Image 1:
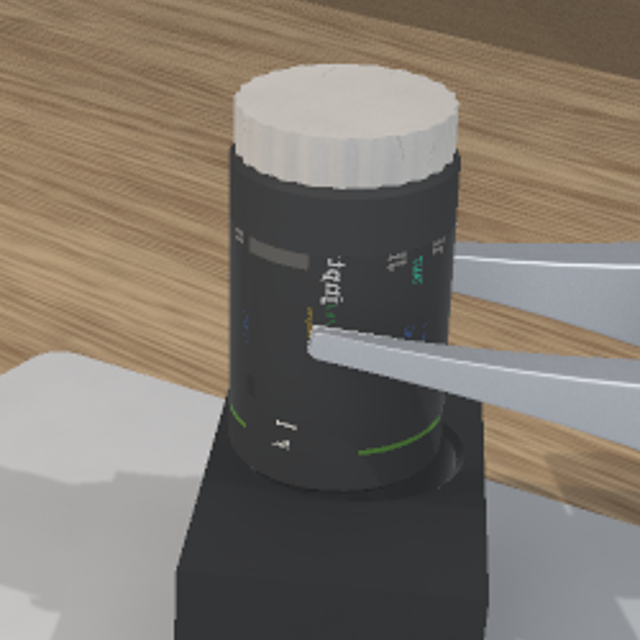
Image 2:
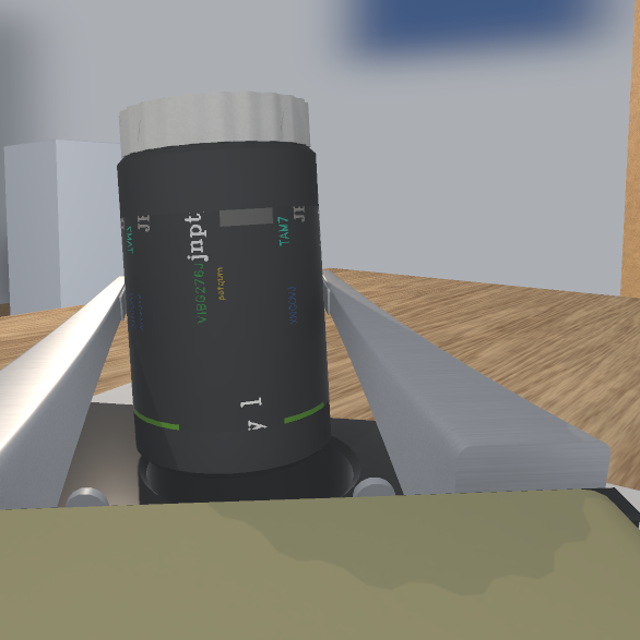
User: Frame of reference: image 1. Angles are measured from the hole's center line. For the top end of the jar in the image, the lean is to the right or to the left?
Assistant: left
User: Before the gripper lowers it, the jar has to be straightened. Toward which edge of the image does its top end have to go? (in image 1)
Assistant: Right
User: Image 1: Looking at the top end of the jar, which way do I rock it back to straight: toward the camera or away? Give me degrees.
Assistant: Away from the camera, 3°
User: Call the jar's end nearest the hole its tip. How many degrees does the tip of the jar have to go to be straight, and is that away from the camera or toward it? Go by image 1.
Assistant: 3°, toward the camera
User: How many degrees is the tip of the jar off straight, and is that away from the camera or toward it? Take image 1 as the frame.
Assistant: 3°, away from the camera
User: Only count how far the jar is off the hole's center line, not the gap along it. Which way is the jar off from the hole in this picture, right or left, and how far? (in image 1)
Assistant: Left, 4.2 mm
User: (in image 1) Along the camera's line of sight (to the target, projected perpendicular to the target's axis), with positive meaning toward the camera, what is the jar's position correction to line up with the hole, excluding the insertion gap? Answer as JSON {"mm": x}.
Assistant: {"mm": -5.1}
